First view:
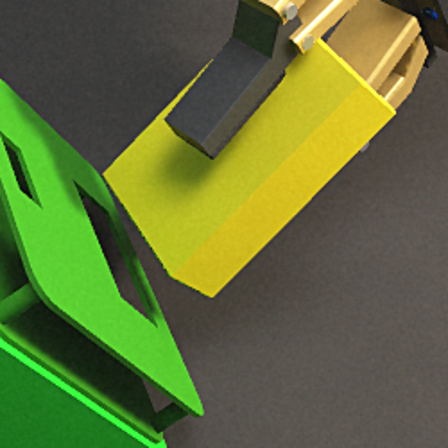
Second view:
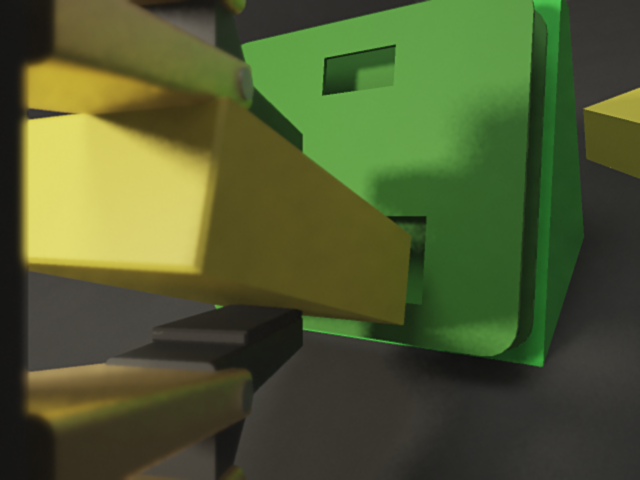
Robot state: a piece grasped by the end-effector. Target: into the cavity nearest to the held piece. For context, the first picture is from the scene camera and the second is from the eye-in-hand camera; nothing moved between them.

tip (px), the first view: (154, 235)
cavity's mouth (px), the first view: (114, 251)
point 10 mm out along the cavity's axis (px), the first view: (141, 233)
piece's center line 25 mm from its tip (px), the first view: (211, 177)
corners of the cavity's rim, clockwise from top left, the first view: (72, 178), (108, 212), (158, 328), (120, 297)
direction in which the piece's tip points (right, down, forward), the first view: [-0.68, 0.72, 0.11]
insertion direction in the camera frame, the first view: [-0.81, 0.57, 0.11]
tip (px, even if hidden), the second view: (323, 275)
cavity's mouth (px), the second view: (346, 255)
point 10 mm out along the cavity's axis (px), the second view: (326, 254)
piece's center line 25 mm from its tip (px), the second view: (274, 257)
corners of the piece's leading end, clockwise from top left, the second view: (256, 235), (409, 238), (401, 322), (246, 307)
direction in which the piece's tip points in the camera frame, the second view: [0.44, 0.22, 0.87]
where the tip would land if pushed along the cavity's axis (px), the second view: (347, 275)
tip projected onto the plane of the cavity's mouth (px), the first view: (122, 257)
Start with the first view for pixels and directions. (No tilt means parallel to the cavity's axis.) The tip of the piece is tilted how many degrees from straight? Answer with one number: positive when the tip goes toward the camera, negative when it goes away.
-3°
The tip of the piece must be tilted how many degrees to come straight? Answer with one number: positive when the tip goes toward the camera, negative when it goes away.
+3°
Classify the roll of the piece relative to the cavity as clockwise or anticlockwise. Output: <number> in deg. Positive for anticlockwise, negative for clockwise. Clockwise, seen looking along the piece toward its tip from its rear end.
2
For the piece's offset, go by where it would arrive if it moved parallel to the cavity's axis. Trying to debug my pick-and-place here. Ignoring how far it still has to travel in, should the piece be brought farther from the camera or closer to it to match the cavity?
Closer
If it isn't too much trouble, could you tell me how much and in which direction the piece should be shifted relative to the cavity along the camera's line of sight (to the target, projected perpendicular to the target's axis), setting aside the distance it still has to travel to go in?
4.8 mm toward the camera
